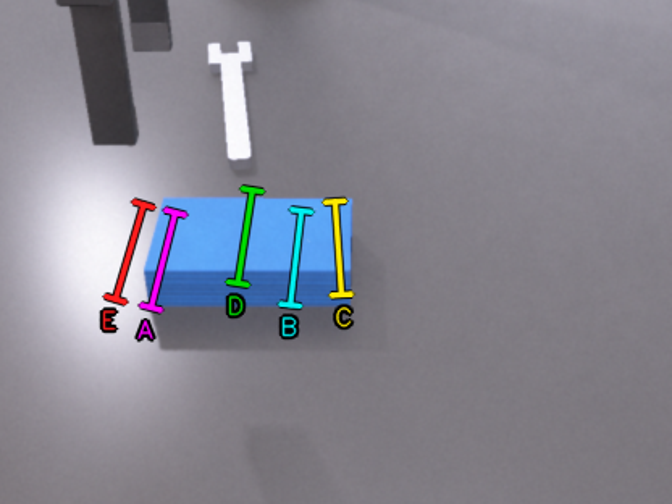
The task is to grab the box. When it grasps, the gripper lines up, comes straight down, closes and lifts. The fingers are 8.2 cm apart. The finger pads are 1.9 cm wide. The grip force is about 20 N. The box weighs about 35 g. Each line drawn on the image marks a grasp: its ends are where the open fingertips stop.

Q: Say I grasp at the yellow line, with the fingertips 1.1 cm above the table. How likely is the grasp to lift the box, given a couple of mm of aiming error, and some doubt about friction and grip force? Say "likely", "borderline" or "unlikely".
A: likely
